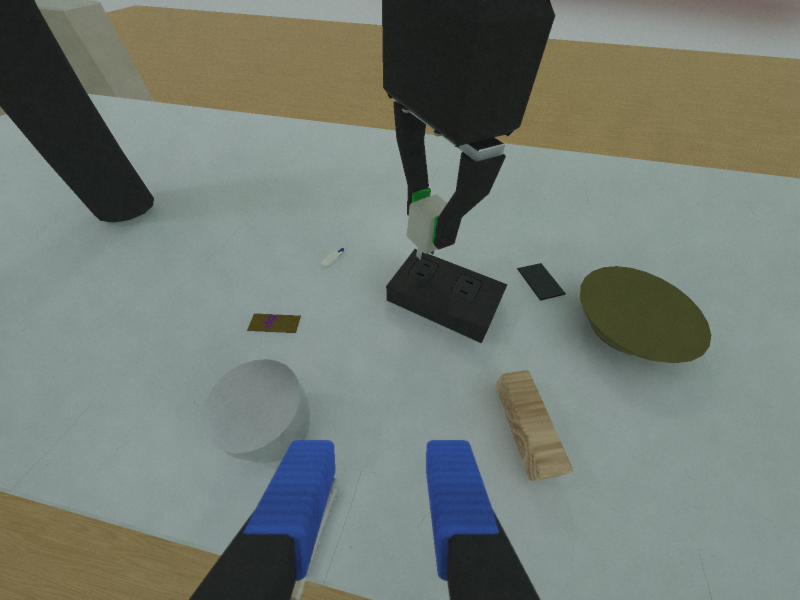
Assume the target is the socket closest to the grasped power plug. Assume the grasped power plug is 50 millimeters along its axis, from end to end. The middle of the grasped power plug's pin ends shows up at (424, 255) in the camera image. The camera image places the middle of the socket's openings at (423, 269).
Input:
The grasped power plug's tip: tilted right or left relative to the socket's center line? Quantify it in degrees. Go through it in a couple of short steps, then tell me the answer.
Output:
Tip at (424, 255)
50 mm back along its center line: (434, 206)
If it were straight, that would be at (430, 205)
The difference has a component of 3.2 px right
At about 1.37 px/mm, that's 3.2 / 1.37 = 2.3 mm
Its tail end leans asin(2.3 / 50) = 3° that way, so its tip points left
Answer: 3° left
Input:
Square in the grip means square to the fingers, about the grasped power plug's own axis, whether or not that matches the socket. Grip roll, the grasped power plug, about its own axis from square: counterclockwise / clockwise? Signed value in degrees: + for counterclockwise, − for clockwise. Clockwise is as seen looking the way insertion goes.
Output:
7
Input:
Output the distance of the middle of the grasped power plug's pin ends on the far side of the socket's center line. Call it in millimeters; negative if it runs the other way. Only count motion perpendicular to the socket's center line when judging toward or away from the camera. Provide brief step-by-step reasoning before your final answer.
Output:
Tip at (424, 255), socket at (423, 269)
Gap along the axis ≈ 11.7 mm
Pushed straight in, it lands at (423, 264)
Its miss has a component of 4.8 px away from the camera
Scale that way ≈ 0.81 px/mm
Offset = 4.8 / 0.81 = 5.9 mm
Answer: 5.9
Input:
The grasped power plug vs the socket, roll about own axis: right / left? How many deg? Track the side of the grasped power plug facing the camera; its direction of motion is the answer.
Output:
27° left
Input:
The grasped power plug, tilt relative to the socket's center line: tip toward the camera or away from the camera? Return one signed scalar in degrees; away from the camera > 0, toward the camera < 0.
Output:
1
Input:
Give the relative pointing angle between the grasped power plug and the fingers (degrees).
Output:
3
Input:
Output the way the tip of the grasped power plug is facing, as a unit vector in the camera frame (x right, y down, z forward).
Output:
[-0.07, 0.60, 0.80]
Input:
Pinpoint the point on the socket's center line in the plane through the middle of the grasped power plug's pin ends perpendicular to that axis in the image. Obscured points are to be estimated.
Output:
(424, 260)
